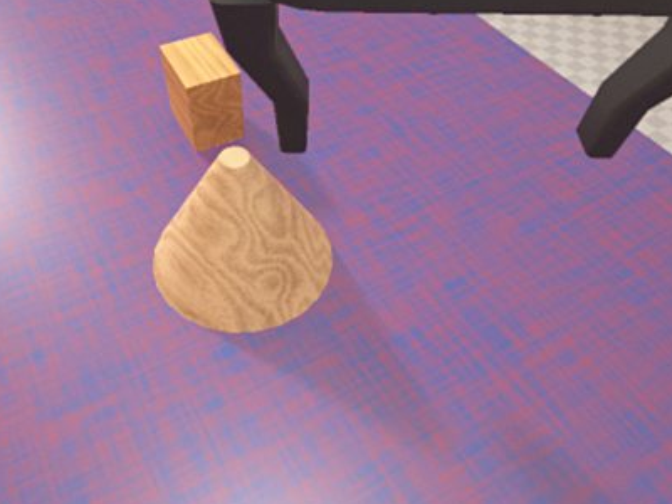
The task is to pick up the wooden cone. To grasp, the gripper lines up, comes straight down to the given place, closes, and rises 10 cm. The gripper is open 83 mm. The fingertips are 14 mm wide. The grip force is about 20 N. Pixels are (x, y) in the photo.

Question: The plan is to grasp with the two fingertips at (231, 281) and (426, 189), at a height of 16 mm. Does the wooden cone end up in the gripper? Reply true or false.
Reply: false
